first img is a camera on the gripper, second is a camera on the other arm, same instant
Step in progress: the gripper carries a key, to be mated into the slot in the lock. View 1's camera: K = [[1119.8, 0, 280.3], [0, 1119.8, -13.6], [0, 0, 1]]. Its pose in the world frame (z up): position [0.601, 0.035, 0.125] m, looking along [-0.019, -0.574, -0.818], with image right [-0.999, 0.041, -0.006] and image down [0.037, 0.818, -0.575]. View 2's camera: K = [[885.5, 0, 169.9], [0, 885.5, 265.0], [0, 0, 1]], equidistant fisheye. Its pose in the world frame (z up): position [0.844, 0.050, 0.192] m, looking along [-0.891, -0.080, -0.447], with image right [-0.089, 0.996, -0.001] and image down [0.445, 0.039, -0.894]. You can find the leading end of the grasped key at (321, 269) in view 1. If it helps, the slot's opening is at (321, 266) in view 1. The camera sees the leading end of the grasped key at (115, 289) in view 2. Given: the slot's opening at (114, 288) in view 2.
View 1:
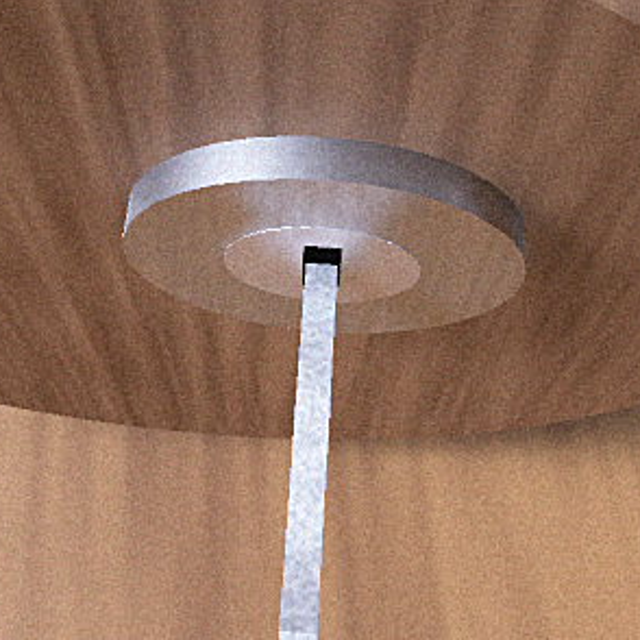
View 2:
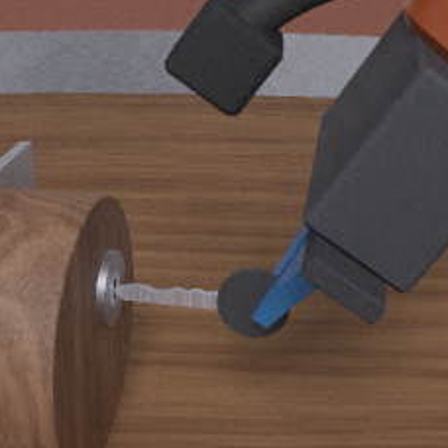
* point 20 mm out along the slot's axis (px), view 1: (297, 637)
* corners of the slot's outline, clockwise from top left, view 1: (303, 244), (342, 247), (338, 287), (302, 284)
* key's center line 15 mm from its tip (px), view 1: (304, 535)
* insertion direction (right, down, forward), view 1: [0.08, -0.82, 0.57]
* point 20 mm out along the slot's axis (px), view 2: (176, 295)
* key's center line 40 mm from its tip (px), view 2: (239, 301)
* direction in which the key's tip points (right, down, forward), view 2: [-0.98, -0.09, 0.19]
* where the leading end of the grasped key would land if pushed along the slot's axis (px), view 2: (114, 289)
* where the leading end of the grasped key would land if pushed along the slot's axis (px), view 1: (321, 267)
